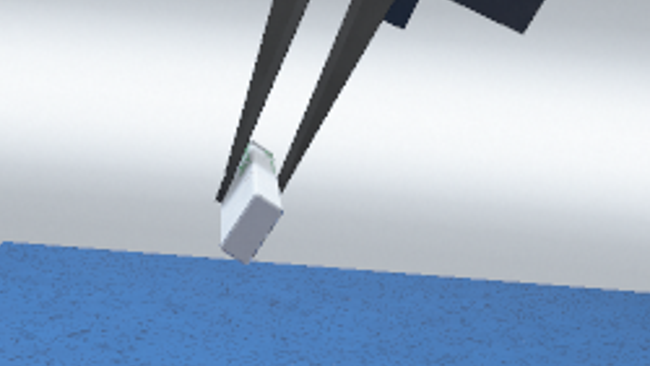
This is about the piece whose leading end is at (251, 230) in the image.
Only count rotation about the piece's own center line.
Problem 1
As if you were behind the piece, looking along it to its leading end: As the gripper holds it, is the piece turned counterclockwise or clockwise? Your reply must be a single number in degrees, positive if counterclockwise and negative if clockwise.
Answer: 11

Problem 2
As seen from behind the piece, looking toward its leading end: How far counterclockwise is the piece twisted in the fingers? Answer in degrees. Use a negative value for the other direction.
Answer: 11

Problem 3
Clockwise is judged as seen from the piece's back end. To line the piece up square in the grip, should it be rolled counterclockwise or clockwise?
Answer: clockwise

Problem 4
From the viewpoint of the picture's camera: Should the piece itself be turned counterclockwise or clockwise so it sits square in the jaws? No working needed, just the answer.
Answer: counterclockwise
